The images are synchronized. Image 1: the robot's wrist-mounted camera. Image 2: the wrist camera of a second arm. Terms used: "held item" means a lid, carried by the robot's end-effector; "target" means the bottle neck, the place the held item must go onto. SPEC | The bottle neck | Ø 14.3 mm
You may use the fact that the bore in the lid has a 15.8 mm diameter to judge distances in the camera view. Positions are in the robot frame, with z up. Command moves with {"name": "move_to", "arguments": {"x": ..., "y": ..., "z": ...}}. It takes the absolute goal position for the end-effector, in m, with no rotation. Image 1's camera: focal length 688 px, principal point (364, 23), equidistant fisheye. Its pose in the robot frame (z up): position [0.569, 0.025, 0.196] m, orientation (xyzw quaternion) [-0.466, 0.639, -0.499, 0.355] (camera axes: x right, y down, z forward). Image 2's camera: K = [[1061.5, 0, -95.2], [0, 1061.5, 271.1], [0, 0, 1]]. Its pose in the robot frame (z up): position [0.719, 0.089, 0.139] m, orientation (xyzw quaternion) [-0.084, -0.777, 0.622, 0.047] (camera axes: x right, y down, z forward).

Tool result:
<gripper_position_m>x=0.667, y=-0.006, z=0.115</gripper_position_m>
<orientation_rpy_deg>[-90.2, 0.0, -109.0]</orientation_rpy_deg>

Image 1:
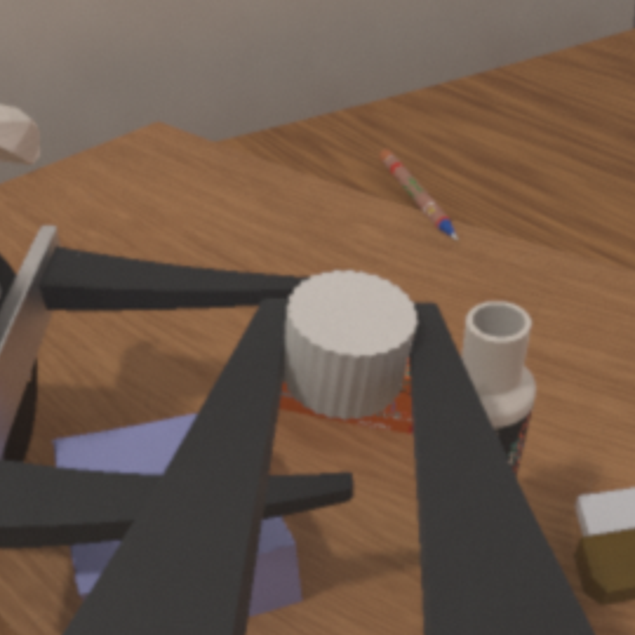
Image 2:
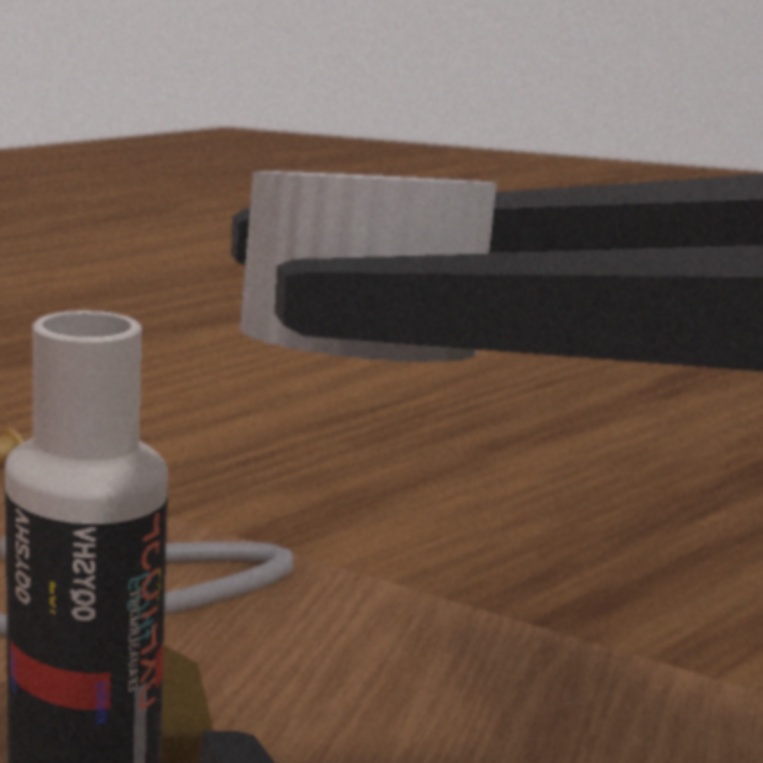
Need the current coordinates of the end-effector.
x=0.667, y=-0.006, z=0.115
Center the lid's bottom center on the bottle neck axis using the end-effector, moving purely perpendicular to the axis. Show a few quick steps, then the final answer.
Now at x=0.667, y=-0.006, z=0.115
Move by x=0.013, y=-0.039, z=0.000
x: 0.667 + 0.013 = 0.680
y: -0.006 - 0.039 = -0.045
z: 0.115 + 0.000 = 0.115
Answer: {"name": "move_to", "arguments": {"x": 0.680, "y": -0.045, "z": 0.115}}
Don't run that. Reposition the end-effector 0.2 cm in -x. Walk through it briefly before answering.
Now at x=0.667, y=-0.006, z=0.115
Move by x=-0.002, y=0.000, z=0.000
x: 0.667 - 0.002 = 0.665
y: -0.006 + 0.000 = -0.006
z: 0.115 + 0.000 = 0.115
Answer: {"name": "move_to", "arguments": {"x": 0.665, "y": -0.006, "z": 0.115}}
